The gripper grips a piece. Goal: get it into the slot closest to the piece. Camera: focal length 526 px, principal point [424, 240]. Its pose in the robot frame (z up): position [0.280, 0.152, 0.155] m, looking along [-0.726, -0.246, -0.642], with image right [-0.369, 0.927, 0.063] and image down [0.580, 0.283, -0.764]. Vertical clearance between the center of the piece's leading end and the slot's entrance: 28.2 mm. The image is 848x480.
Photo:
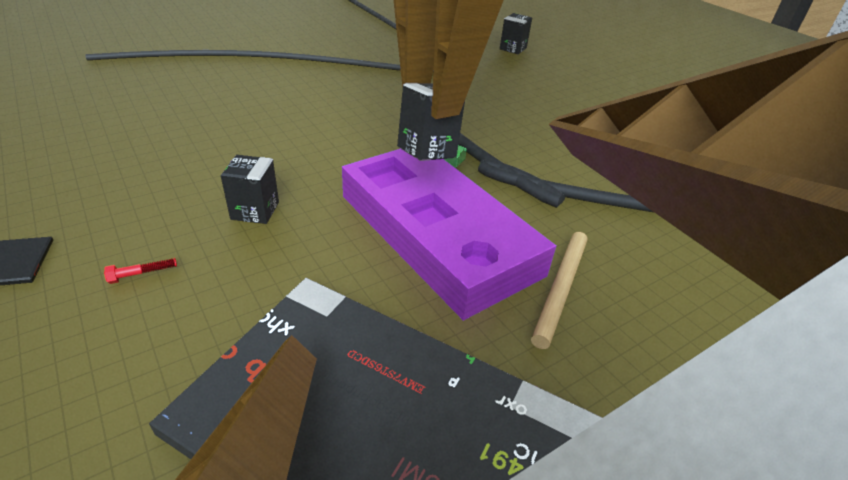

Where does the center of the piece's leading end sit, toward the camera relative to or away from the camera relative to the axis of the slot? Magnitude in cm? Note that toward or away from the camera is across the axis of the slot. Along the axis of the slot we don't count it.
toward, 0.09 cm
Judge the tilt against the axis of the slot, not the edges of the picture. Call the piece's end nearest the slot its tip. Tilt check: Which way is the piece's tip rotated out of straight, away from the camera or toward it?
The tip is rotated 14° toward the camera.
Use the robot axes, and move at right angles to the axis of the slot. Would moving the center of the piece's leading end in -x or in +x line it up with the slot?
-x
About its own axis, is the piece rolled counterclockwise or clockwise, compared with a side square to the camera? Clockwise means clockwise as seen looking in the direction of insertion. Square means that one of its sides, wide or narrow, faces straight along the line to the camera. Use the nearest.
counterclockwise
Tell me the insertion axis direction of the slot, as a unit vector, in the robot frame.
[0.00, 0.00, -1.00]
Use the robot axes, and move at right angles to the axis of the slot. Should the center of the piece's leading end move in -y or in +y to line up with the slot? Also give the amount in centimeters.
+y, 0.28 cm
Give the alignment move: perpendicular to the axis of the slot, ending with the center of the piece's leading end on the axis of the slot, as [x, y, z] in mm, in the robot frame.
[-1.9, 2.8, 0.0]
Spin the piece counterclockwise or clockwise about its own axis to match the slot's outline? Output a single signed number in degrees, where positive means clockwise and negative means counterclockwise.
-4
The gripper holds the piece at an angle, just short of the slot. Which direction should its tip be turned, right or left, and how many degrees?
Right, 2 degrees
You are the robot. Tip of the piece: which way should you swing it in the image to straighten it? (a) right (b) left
a
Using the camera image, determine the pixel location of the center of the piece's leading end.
[426, 153]
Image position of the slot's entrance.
[429, 209]
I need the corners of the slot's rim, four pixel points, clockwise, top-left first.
[400, 204], [434, 192], [459, 213], [424, 227]
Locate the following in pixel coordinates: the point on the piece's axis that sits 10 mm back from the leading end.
[429, 128]
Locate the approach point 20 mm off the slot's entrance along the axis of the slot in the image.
[433, 170]
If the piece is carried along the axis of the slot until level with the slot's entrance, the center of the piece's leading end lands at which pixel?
[422, 209]
